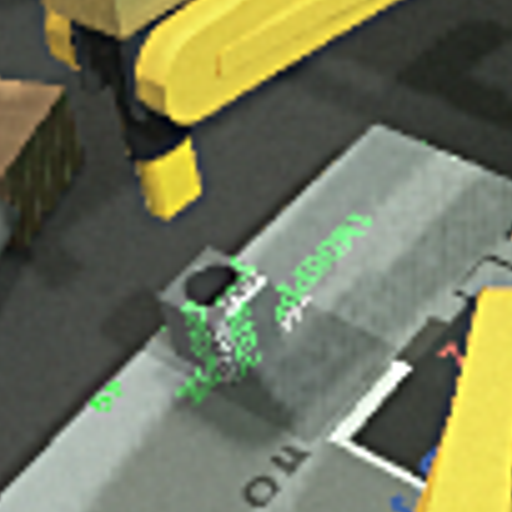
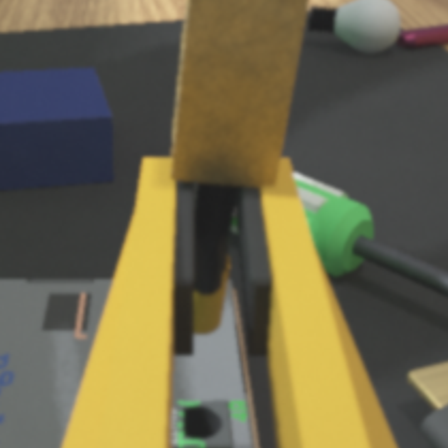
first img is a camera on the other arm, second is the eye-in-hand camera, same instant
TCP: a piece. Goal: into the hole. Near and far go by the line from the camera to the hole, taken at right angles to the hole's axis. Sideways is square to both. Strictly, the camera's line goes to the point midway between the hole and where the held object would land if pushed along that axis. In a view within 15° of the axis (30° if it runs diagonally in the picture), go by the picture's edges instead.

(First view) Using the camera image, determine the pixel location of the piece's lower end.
(174, 200)
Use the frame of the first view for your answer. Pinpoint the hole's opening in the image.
(212, 284)
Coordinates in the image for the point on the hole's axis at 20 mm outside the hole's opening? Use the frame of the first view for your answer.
(186, 176)
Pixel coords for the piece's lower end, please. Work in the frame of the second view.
(199, 320)
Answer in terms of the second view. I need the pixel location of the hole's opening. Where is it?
(198, 421)
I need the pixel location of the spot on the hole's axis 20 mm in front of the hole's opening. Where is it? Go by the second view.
(201, 323)
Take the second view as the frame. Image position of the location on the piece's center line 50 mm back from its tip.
(240, 19)
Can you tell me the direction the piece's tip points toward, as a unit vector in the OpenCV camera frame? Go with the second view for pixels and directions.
[-0.10, 0.85, 0.51]
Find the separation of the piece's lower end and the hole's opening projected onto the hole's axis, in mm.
18.4 mm
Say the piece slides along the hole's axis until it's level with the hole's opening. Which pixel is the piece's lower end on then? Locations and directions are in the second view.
(196, 409)
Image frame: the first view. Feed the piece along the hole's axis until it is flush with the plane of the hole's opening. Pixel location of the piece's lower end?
(199, 298)
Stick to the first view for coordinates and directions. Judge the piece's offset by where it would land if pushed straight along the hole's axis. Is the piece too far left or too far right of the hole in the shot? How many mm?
Left, 2.2 mm
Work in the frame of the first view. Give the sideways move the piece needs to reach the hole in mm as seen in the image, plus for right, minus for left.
+2.2 mm
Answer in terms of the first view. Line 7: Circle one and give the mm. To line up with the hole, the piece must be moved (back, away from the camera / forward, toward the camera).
Back, away from the camera, 2.0 mm
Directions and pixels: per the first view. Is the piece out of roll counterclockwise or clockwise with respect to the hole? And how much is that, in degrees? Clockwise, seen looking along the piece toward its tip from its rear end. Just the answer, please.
clockwise, 2°
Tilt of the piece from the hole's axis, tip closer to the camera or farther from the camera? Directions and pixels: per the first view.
closer
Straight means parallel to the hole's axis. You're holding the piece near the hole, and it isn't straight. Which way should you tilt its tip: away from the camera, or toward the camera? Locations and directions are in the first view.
away
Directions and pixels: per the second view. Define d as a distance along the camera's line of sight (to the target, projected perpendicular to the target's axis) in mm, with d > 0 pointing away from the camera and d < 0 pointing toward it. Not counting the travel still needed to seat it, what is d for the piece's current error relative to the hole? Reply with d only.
3.0
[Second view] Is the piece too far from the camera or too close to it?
Too far from the camera, by 3.0 mm.
